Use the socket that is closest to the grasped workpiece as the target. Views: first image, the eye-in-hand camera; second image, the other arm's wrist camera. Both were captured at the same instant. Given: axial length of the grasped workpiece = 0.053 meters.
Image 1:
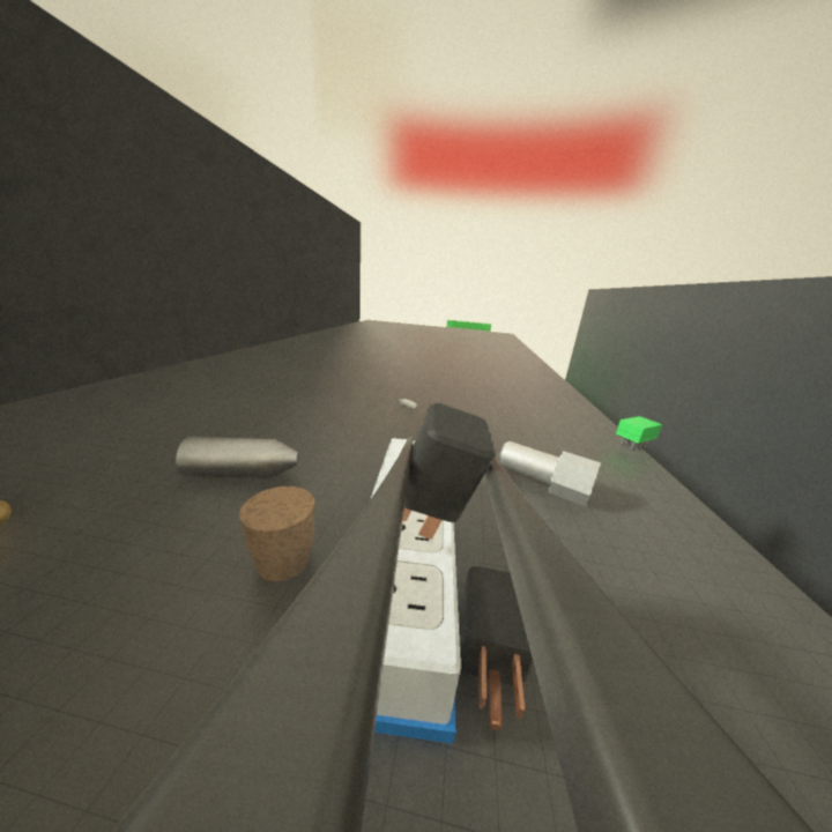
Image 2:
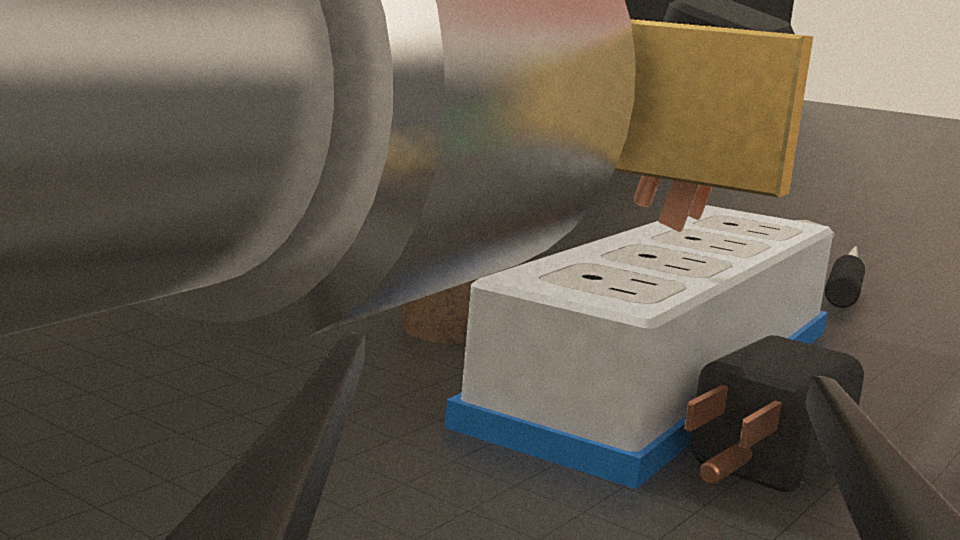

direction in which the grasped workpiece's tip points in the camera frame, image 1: [-0.33, 0.82, 0.47]
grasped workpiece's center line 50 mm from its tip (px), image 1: [458, 432]
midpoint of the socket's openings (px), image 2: [667, 260]
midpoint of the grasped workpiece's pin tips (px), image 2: [661, 212]
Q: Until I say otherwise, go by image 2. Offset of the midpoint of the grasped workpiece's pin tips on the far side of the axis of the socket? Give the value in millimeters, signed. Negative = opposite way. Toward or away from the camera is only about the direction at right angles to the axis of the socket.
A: -12
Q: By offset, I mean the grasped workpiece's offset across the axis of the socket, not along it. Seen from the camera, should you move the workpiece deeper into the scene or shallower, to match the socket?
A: Deeper
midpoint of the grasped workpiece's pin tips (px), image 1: [414, 521]
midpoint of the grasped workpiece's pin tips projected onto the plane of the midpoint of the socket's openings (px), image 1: [412, 547]
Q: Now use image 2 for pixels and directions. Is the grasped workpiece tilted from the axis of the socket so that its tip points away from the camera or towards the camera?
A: away
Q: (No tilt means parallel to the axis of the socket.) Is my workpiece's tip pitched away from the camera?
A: Yes.
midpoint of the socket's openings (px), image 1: [412, 528]
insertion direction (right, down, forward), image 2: [-0.09, 0.97, 0.24]
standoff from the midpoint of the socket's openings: 15 mm
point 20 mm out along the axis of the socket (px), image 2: [677, 187]
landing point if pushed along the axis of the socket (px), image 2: [654, 268]
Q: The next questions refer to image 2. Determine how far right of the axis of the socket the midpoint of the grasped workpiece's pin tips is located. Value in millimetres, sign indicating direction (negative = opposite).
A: -3
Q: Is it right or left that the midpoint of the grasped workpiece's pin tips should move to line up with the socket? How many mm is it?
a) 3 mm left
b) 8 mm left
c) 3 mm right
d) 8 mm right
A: c
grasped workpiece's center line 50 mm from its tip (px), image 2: [730, 26]
